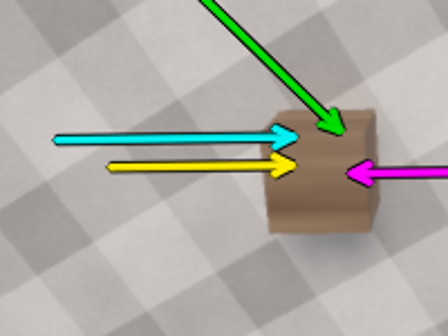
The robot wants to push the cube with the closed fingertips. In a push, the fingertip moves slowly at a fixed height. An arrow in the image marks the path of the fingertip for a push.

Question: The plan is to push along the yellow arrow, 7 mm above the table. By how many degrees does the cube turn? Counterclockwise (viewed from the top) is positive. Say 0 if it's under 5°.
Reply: 0
